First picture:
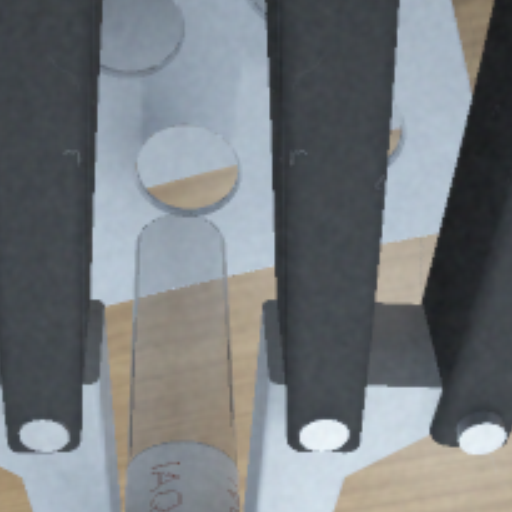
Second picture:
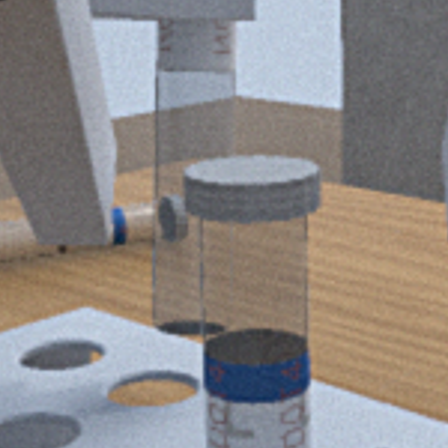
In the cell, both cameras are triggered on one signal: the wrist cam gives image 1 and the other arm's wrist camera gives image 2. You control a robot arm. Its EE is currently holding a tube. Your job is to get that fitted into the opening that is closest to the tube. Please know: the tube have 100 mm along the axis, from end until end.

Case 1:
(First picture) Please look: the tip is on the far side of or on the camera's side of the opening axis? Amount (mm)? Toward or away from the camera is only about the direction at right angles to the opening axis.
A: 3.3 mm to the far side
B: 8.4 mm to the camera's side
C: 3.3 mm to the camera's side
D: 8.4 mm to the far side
D

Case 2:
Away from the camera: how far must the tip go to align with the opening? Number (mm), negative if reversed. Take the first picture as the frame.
-8.4

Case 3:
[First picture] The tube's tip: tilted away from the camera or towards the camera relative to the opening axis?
Towards

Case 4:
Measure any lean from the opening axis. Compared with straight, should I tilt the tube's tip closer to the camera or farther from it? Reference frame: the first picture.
Farther from the camera.

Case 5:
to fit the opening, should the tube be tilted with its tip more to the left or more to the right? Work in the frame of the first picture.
right

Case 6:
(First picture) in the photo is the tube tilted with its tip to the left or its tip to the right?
left
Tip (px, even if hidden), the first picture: [180, 244]
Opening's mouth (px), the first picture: [186, 171]
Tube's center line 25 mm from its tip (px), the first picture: [181, 347]
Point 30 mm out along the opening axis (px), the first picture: [170, 268]
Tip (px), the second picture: [191, 328]
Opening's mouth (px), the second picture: [152, 387]
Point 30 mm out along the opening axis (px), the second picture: [145, 237]
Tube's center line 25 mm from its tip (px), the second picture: [193, 200]
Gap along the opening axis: 10.7 mm
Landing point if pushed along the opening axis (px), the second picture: [192, 380]
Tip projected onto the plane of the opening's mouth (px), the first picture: [185, 212]
